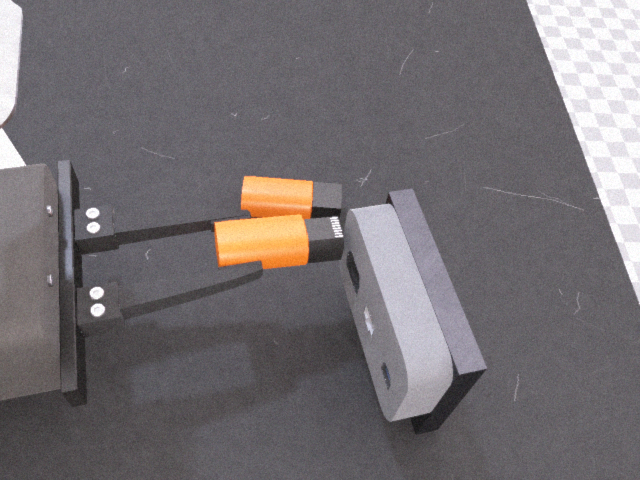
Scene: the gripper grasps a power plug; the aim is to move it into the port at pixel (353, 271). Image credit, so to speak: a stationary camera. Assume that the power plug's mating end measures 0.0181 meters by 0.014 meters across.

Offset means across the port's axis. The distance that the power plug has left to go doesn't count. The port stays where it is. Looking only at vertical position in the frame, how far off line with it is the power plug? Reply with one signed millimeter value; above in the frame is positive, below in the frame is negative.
+18 mm
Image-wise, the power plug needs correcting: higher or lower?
Lower
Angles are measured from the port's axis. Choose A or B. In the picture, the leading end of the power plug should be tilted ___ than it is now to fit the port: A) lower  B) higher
B
